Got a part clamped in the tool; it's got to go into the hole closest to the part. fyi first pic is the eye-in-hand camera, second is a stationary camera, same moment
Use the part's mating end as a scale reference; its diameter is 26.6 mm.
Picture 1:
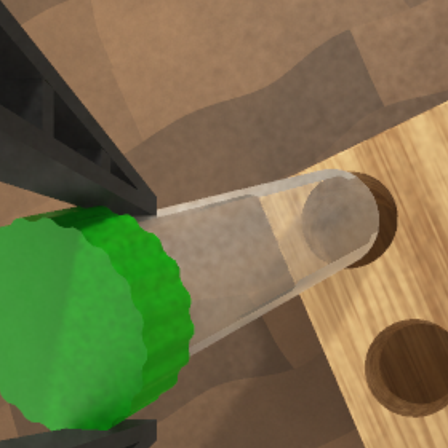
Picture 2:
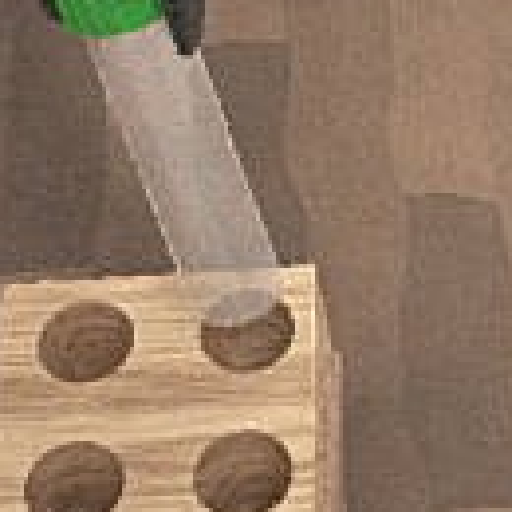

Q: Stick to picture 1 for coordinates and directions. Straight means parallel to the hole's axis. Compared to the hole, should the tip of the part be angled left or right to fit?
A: Left.

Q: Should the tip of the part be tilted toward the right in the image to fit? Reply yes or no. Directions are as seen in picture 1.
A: no

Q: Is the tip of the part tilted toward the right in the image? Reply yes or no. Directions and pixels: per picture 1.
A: yes

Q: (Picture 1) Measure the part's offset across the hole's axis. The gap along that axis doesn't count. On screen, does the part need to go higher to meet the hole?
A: Yes

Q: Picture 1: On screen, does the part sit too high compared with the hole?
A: No

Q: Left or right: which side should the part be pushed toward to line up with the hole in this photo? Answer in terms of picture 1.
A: right

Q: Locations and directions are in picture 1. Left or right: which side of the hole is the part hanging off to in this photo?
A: left

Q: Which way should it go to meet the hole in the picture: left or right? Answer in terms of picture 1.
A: Right

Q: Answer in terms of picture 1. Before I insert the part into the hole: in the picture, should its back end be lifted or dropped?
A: Lifted

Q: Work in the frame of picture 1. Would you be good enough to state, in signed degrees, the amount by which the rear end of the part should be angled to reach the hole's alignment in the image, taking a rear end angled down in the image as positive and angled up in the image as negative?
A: -17°

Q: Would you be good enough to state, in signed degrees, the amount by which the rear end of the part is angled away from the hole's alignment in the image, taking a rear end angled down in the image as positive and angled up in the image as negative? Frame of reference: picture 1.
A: +17°
